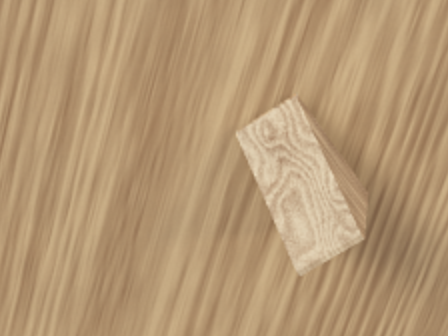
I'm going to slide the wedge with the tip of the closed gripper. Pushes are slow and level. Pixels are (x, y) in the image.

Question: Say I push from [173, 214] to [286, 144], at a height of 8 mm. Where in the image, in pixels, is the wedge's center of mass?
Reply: [310, 190]

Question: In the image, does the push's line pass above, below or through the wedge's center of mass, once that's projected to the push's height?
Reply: Above it

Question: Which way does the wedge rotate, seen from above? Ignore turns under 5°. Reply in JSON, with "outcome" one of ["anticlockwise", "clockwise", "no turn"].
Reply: {"outcome": "clockwise"}
